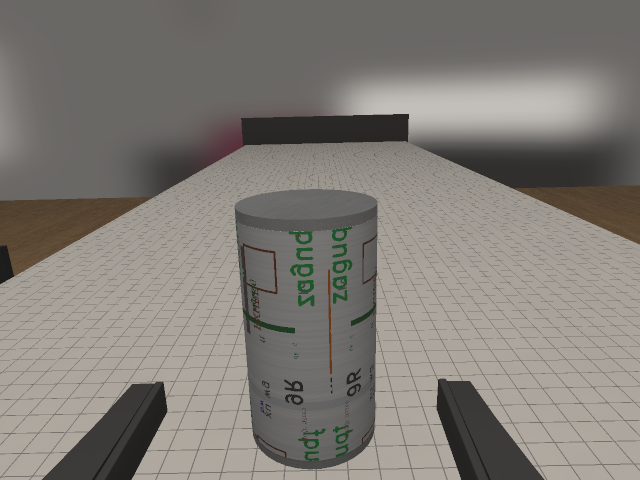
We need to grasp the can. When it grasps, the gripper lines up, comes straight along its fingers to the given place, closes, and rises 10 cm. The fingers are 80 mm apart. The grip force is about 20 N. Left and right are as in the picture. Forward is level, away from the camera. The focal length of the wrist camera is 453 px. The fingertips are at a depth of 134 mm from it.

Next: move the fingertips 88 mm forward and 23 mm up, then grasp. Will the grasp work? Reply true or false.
true

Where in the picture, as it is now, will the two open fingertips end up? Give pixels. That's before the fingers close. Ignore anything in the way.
(222, 237) and (393, 234)
